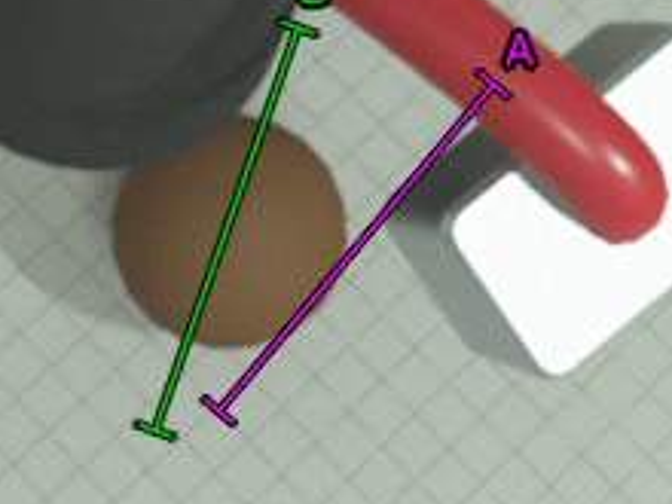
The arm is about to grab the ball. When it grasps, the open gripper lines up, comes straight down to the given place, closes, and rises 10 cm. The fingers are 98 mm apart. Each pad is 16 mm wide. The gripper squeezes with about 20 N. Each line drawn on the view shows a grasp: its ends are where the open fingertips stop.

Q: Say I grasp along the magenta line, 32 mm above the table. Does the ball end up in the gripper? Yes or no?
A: No
